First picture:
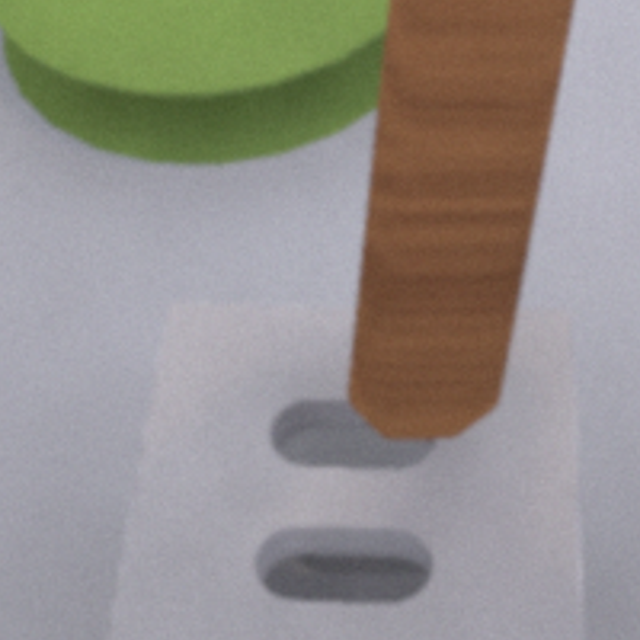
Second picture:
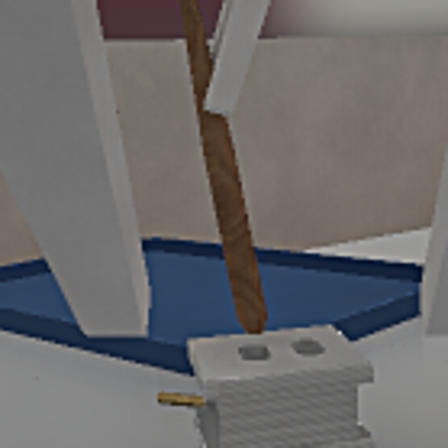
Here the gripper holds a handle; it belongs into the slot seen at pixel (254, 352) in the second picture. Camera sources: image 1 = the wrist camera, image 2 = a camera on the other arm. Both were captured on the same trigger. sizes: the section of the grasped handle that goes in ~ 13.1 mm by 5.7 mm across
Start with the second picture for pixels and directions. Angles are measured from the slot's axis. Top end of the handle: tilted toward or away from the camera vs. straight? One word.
away

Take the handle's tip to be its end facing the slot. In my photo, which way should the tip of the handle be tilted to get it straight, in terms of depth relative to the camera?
Away from the camera

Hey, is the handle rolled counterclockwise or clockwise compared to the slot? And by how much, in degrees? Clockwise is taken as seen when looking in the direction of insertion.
counterclockwise, 10°

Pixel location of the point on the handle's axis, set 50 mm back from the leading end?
(216, 139)

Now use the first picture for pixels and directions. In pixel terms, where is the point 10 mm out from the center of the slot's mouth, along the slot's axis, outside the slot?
(345, 367)

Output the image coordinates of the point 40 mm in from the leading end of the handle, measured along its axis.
(474, 53)

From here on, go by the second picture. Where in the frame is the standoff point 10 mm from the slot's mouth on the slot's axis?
(252, 314)

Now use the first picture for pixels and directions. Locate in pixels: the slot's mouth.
(353, 433)

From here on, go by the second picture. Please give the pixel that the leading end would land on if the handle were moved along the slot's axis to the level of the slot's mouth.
(256, 346)

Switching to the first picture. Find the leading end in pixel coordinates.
(419, 424)

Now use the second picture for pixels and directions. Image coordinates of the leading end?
(255, 332)

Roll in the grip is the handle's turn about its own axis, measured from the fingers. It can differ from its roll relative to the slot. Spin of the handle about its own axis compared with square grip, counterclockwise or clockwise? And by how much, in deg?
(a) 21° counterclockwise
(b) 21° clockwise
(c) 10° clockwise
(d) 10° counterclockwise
d

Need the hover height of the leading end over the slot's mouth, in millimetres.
4 mm

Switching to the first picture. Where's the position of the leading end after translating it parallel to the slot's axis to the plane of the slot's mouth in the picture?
(421, 447)

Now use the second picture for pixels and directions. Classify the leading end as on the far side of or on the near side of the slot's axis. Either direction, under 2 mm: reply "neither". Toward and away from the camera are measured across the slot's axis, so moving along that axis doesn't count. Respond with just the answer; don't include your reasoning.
far side

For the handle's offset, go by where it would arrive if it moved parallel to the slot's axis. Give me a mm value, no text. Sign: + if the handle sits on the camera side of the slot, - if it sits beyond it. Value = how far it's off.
-6

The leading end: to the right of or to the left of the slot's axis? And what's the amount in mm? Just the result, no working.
0 mm

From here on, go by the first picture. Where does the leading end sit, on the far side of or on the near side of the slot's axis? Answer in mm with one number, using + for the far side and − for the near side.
-2

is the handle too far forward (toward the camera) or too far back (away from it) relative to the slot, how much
too far forward, 2 mm
